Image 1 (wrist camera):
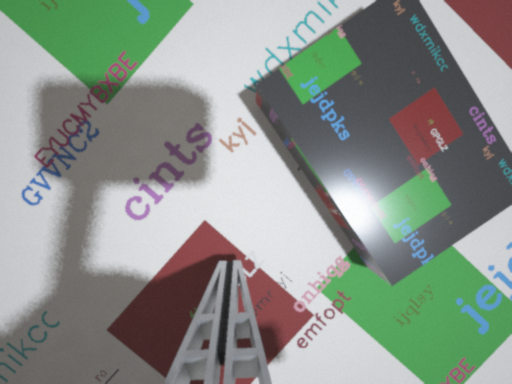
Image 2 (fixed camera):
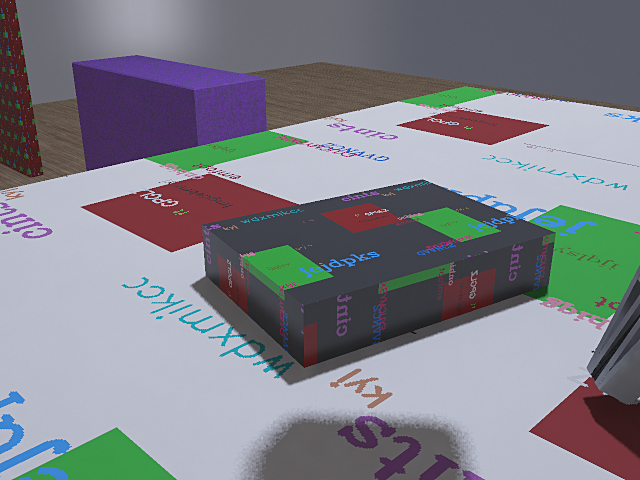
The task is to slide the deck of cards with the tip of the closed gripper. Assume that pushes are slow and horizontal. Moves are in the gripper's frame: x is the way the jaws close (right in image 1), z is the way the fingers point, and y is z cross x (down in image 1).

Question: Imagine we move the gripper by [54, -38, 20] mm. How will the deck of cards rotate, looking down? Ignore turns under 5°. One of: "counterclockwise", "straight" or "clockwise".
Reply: straight
